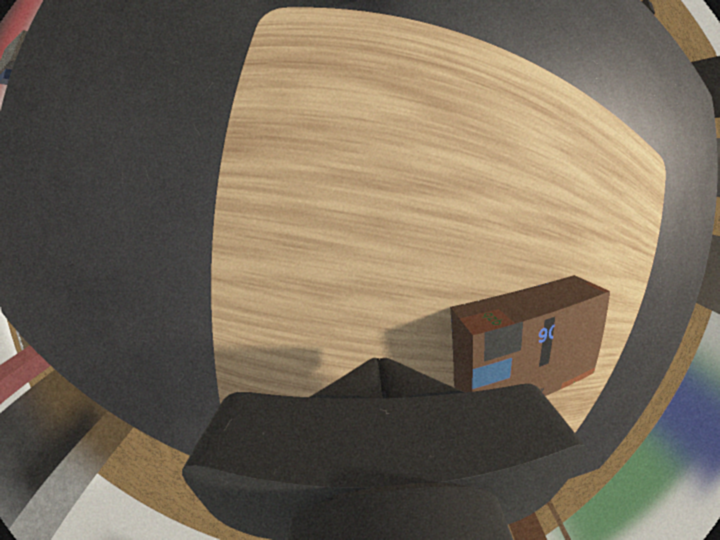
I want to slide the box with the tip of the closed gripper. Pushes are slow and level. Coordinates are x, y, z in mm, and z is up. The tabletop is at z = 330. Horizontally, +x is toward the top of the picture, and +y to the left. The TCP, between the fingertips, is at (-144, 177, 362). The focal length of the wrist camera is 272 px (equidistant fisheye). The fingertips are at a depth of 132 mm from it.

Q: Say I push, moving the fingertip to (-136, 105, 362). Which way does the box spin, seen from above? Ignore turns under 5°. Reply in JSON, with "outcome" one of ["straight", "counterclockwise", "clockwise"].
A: {"outcome": "clockwise"}

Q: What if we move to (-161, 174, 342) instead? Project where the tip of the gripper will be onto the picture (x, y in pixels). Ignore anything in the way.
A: (381, 372)
